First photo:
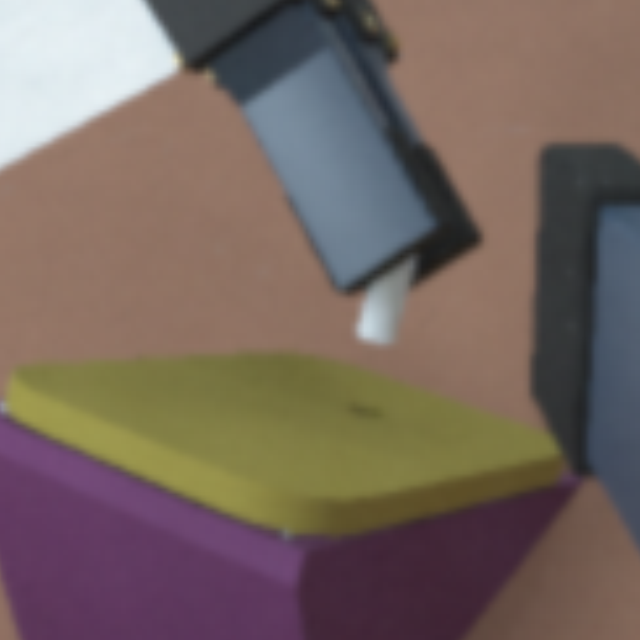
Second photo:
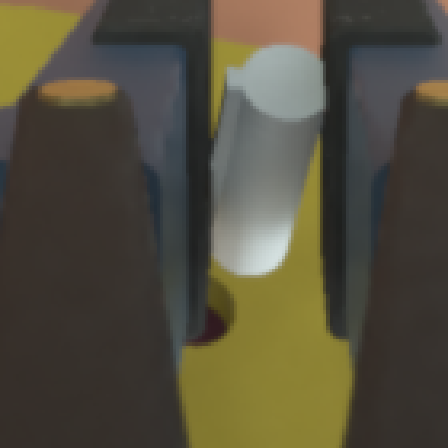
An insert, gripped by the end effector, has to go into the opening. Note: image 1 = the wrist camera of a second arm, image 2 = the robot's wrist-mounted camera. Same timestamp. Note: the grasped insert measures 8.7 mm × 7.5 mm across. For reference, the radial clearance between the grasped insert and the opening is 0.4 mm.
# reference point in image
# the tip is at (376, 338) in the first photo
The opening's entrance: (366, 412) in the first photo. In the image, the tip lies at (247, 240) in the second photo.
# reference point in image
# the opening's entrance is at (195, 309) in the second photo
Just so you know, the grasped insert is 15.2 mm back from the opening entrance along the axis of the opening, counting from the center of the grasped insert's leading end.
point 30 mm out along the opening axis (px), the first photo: (402, 264)
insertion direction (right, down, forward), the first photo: [-0.23, 0.97, 0.09]
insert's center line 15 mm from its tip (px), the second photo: (268, 156)
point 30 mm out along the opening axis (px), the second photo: (228, 151)
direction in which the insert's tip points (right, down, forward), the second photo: [-0.13, 0.59, 0.80]
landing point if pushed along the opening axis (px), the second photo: (229, 314)
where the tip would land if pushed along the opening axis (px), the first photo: (358, 413)

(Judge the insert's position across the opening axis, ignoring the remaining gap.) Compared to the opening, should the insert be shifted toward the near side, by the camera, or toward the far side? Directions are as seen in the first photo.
Toward the far side, 3.1 mm.

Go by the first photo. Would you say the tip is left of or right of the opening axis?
left

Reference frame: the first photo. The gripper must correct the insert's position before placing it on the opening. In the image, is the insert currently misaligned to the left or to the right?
To the left

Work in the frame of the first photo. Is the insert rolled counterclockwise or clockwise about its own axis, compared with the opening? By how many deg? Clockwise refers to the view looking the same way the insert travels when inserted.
6.9° counterclockwise

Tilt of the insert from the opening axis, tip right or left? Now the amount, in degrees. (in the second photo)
0.0°

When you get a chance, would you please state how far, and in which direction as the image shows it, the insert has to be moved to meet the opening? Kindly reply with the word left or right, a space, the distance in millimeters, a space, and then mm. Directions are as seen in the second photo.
left 3.5 mm

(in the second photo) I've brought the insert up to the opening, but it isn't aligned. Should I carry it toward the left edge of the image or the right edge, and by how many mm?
The left edge, 3.5 mm
